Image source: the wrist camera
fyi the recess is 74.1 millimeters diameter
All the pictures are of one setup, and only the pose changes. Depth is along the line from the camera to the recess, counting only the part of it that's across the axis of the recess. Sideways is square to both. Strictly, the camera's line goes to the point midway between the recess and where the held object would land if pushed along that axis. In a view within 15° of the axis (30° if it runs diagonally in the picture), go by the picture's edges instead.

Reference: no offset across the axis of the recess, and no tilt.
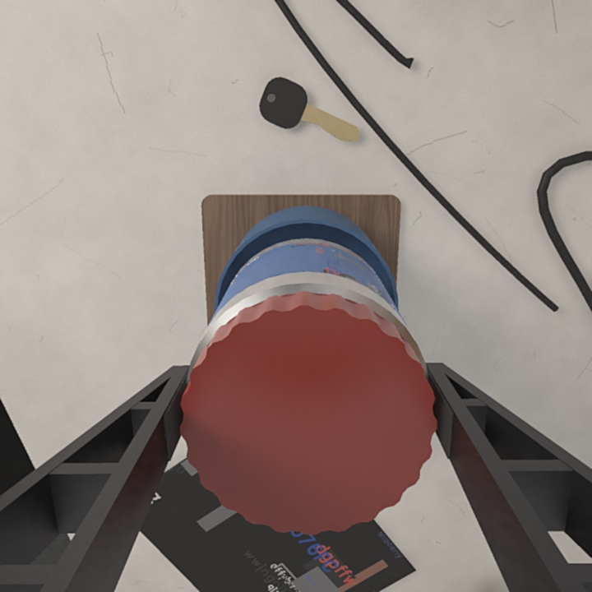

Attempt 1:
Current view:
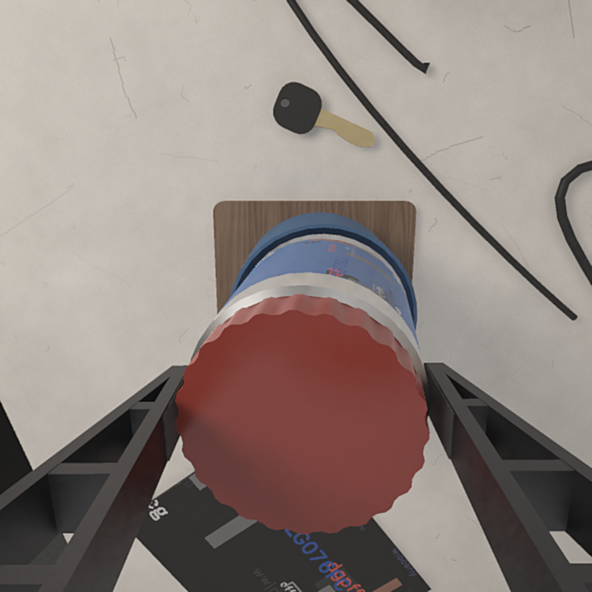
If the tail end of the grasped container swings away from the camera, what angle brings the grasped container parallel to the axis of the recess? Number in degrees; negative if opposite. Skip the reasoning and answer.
-3
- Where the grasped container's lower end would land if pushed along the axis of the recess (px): (323, 311)
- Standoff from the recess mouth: 5.0 mm

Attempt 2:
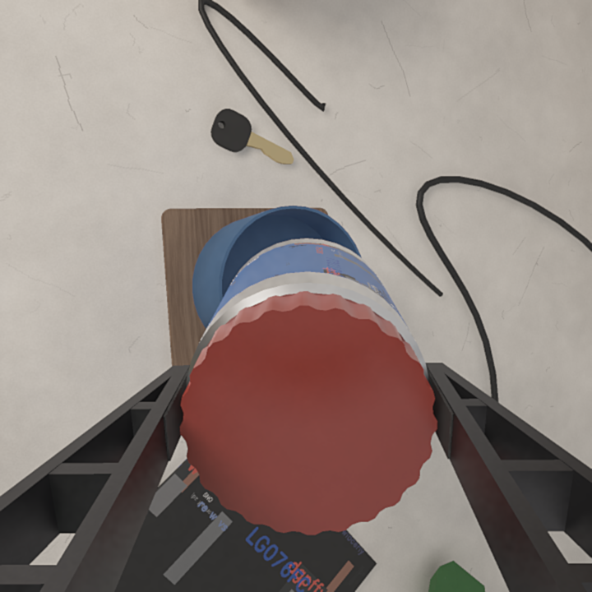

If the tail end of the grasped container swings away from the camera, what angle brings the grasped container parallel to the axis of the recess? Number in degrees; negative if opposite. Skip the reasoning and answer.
25
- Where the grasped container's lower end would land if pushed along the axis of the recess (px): (271, 314)
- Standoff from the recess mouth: 36.7 mm

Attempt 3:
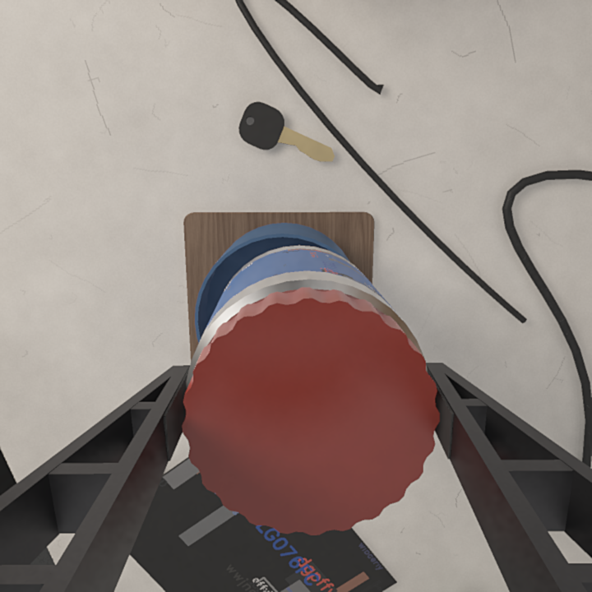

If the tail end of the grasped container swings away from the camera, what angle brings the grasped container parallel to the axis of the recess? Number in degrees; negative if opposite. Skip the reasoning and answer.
0
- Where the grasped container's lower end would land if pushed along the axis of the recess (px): (298, 314)
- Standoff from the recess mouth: 18.6 mm

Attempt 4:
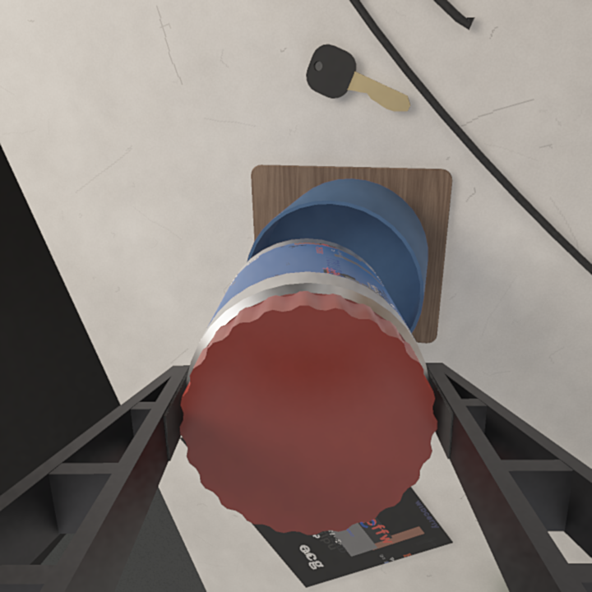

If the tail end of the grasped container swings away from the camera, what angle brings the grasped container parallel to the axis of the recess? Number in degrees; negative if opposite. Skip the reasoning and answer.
13
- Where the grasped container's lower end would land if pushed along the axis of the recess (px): (317, 301)
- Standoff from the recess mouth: 18.9 mm

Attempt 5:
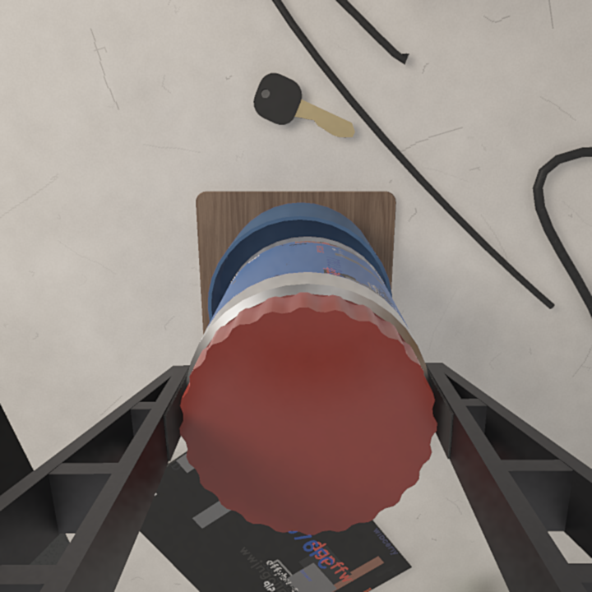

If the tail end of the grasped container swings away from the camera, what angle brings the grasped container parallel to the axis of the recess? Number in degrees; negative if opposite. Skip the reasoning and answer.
0
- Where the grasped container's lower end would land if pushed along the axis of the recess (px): (307, 309)
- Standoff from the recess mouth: 10.4 mm

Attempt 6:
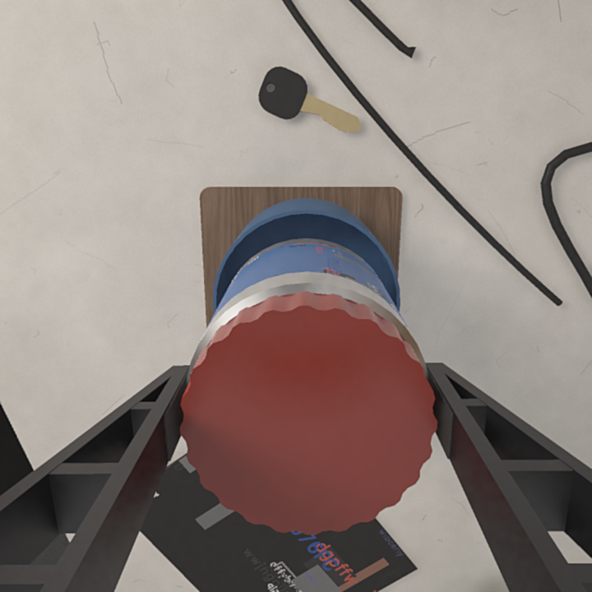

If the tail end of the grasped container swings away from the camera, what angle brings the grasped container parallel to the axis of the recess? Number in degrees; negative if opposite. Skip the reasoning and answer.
0
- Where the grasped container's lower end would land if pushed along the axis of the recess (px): (306, 313)
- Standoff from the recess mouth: 7.8 mm

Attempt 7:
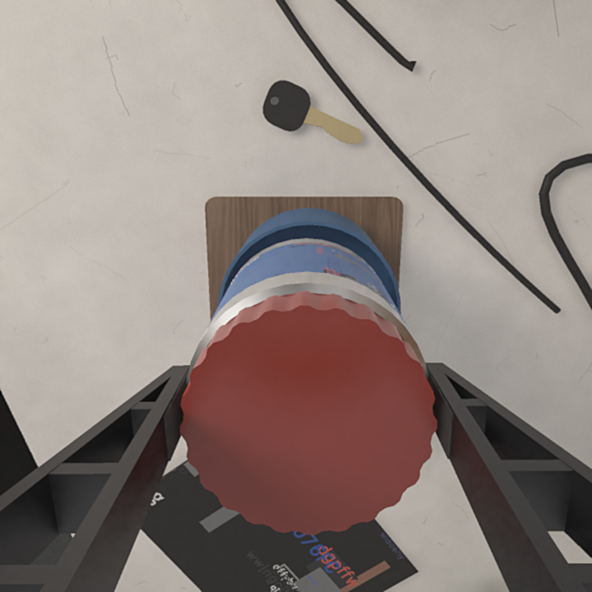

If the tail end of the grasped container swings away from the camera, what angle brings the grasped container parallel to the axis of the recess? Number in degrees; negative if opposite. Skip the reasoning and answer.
0
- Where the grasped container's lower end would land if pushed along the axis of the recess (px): (306, 310)
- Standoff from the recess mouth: 11.9 mm
